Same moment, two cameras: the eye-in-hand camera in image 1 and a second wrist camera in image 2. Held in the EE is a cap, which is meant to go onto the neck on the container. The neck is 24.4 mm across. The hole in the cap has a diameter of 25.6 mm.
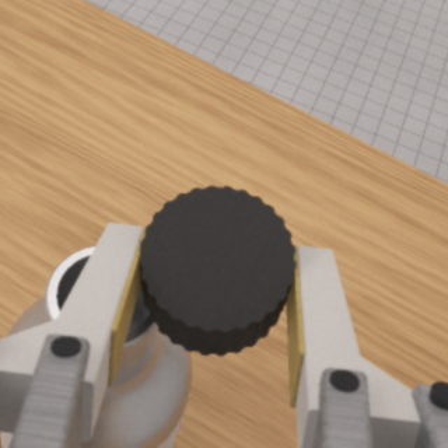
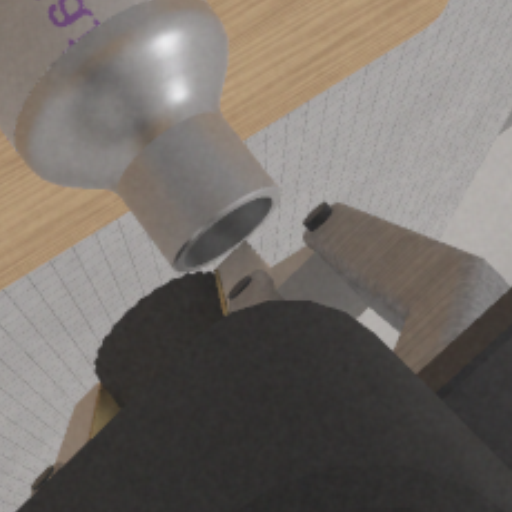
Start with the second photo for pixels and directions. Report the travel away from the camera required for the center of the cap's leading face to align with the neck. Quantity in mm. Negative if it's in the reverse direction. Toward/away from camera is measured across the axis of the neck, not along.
-7.1
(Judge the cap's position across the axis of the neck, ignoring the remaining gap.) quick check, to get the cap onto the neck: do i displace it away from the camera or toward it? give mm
toward the camera, 7.1 mm
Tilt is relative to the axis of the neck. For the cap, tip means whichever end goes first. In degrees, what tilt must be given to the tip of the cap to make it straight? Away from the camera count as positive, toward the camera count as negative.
-11°
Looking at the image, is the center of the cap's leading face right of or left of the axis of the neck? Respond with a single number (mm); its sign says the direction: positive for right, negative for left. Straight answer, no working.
-20.8
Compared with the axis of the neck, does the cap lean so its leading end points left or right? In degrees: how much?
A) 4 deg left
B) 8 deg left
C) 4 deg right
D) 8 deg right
A
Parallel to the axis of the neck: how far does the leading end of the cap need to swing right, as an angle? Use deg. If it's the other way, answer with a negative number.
4
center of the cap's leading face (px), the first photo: [214, 283]
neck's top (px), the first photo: [105, 293]
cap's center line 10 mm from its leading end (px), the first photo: [217, 263]
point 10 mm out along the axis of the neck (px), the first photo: [108, 267]
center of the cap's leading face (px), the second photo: [160, 329]
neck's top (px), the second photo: [228, 232]
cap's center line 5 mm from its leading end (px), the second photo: [176, 347]
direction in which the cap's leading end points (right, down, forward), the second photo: [-0.58, -0.70, 0.42]
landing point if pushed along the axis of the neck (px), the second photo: [145, 307]
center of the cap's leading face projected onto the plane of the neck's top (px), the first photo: [210, 296]
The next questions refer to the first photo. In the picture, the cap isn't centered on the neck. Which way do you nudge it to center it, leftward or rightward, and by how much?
Leftward, 21.5 mm
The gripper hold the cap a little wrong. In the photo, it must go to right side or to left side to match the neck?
Left side
